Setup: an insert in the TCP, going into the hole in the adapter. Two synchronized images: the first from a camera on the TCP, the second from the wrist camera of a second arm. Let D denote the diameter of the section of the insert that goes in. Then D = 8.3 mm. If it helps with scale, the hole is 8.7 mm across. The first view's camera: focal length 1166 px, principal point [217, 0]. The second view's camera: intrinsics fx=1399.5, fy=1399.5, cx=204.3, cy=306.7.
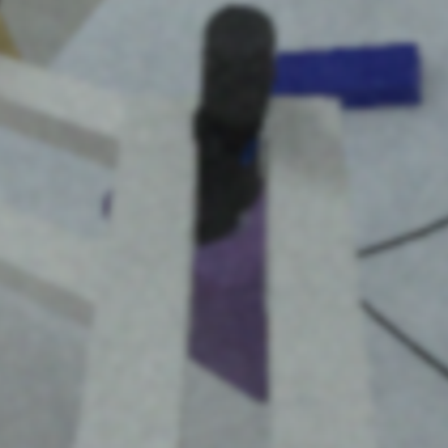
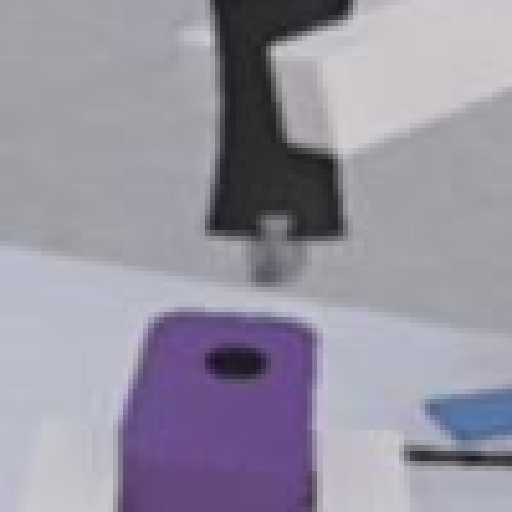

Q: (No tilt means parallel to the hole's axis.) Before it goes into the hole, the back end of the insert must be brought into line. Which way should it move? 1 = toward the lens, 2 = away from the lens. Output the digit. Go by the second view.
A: 1
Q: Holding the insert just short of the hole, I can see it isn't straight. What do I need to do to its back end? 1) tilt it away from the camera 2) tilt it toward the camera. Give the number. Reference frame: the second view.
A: 2
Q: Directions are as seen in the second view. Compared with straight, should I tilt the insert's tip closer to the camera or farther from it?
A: Farther from the camera.
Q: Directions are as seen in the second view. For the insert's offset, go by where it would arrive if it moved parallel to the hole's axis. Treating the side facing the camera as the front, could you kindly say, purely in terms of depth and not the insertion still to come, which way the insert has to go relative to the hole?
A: Toward the front
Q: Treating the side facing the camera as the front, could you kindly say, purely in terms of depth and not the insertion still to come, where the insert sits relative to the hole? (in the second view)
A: Behind it
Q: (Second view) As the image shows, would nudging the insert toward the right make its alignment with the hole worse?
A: Yes
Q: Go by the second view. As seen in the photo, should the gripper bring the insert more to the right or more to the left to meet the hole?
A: It should bring it more to the left.
